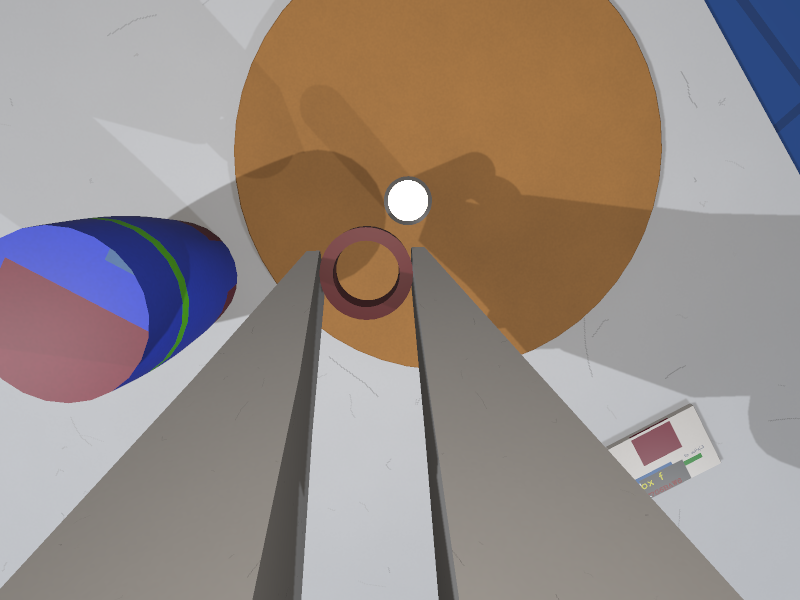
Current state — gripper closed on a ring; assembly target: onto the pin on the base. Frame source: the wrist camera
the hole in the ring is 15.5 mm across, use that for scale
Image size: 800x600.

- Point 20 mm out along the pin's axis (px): [410, 199]
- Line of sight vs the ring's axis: 7°
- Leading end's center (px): [367, 269]
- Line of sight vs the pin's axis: 2°
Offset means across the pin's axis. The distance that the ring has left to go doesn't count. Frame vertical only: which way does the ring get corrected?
Toward the top
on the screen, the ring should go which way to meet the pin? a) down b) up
b
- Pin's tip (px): [408, 200]
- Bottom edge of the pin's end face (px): [408, 221]
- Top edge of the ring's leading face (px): [367, 225]
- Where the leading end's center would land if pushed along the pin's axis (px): [368, 266]
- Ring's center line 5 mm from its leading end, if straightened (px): [366, 272]
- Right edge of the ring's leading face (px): [410, 269]
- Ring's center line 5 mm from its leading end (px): [366, 272]
